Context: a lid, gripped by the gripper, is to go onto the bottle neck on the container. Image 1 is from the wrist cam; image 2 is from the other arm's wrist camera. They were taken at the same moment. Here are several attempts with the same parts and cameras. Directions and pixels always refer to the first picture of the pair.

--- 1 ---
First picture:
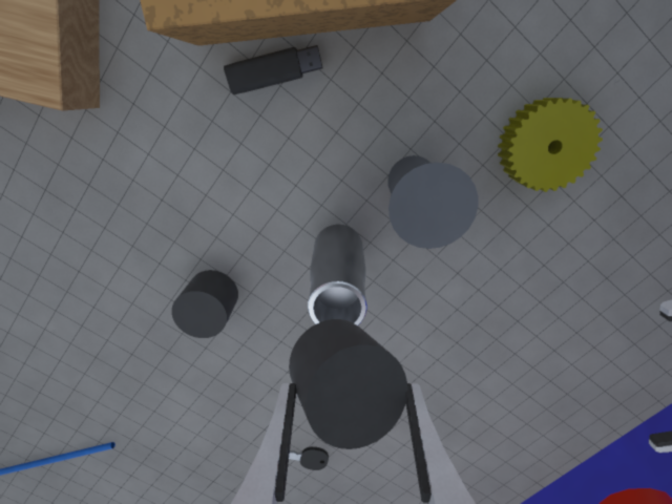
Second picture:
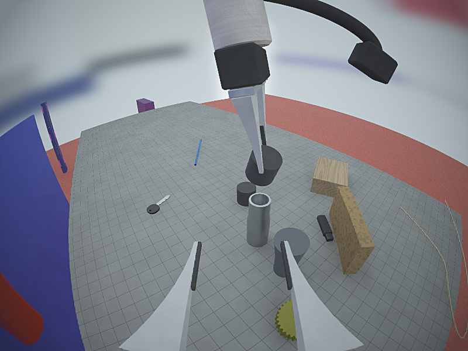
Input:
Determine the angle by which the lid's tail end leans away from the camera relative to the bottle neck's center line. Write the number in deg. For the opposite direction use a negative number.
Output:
-17

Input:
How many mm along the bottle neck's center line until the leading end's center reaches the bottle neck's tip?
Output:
34.3 mm

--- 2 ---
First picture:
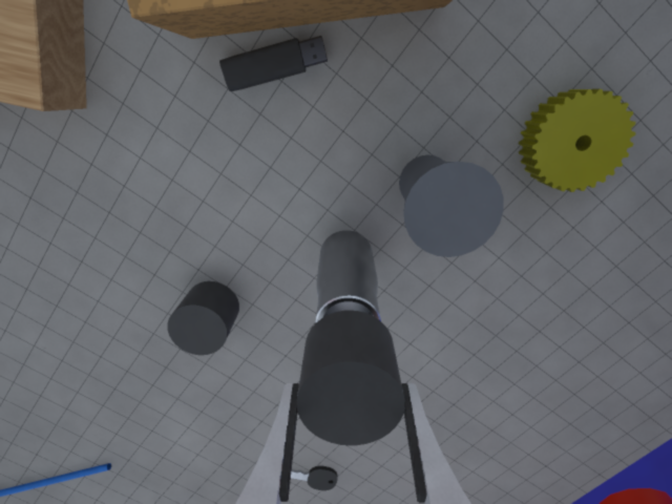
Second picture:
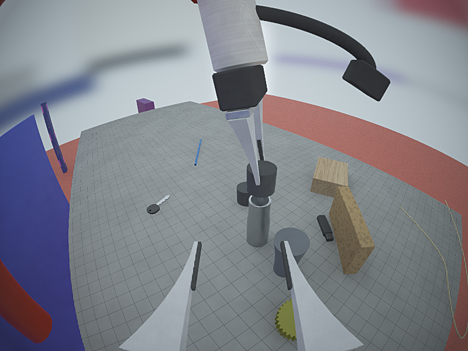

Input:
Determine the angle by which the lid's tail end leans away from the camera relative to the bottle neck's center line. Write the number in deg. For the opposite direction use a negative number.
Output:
0

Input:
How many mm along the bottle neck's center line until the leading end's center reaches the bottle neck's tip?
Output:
15.1 mm

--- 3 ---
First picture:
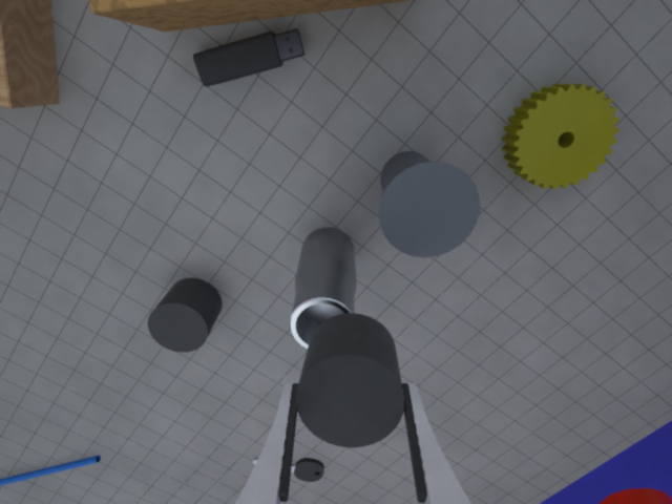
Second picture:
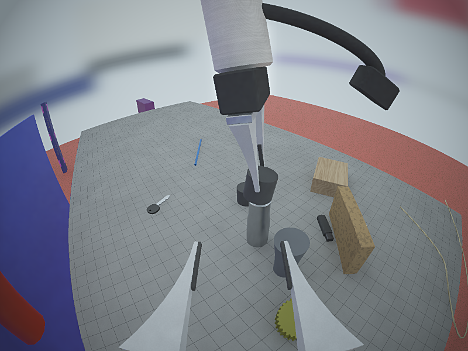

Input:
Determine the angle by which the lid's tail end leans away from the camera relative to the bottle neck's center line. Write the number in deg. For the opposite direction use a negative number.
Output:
-9

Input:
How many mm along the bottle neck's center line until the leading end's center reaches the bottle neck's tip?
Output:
14.1 mm

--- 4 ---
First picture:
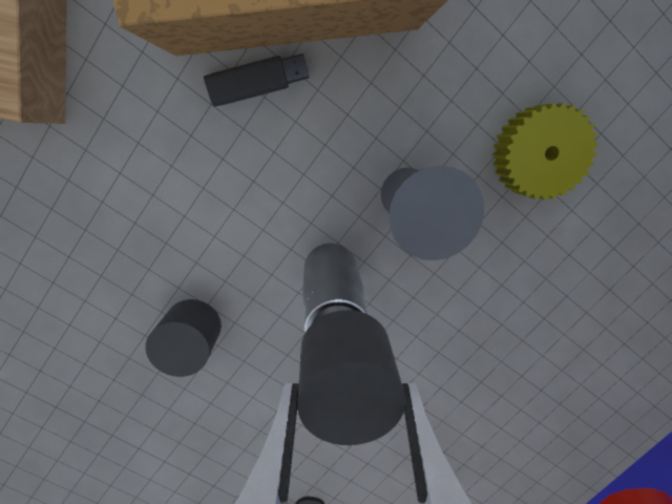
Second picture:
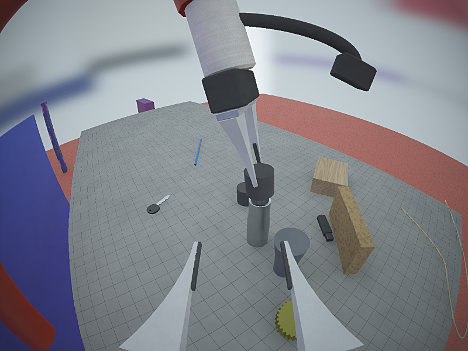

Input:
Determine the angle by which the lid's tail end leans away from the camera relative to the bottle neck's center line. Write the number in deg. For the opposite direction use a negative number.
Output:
+5

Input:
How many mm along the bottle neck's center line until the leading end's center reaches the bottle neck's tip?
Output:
12.4 mm
